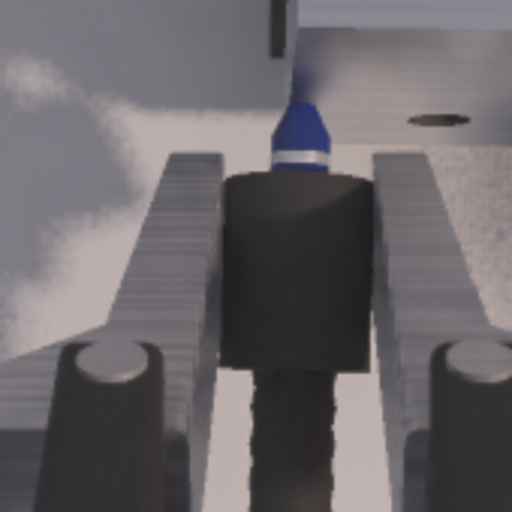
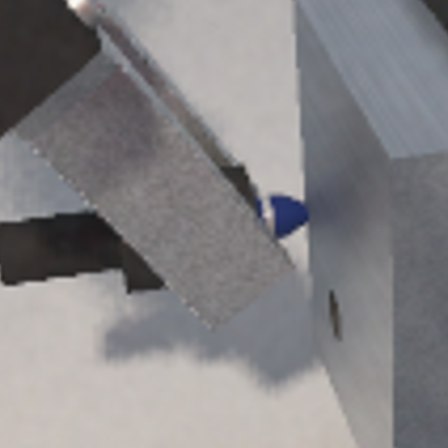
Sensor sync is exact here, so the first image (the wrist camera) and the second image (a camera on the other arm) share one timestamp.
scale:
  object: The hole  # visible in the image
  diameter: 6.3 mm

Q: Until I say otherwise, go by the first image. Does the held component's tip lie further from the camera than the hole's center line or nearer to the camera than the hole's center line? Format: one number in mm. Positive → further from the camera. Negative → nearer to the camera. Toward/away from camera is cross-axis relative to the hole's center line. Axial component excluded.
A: -8

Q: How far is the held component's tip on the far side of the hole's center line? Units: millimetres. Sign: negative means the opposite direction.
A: -8

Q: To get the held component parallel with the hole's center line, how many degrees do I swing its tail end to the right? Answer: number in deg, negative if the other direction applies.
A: 1
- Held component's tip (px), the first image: (301, 105)
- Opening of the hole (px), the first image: (439, 120)
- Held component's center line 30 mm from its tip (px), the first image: (292, 432)
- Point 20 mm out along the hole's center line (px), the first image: (439, 325)
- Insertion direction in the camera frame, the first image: [0.01, -0.99, 0.11]
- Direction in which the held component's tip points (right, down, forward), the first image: [0.03, -0.99, 0.11]
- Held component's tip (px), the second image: (306, 212)
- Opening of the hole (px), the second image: (334, 315)
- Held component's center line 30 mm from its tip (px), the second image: (73, 244)
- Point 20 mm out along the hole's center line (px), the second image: (177, 341)
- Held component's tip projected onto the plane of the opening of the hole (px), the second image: (307, 212)
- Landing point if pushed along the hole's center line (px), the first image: (301, 103)

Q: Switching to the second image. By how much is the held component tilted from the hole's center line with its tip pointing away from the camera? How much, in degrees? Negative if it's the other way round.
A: -1

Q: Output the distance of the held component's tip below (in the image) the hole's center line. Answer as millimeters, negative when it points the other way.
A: -13

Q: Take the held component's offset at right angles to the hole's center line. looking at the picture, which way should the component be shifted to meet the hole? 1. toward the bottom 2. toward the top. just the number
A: 1
